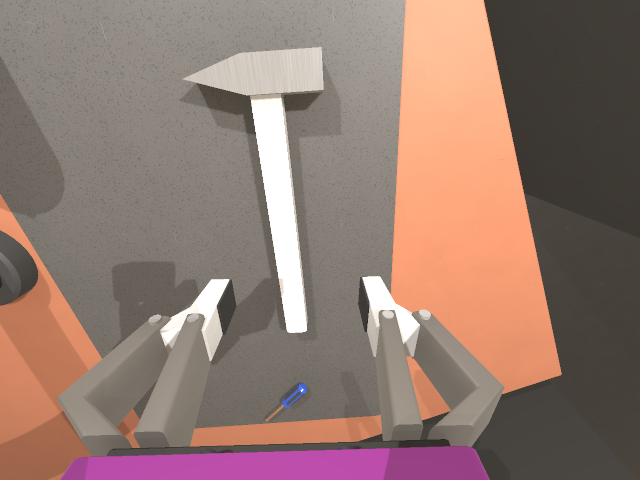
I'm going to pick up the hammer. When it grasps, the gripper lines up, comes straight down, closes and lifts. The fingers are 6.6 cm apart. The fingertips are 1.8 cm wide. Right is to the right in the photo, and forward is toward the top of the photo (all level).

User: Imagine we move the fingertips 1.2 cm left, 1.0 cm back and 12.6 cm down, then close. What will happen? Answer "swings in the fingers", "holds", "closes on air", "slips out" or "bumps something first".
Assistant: swings in the fingers
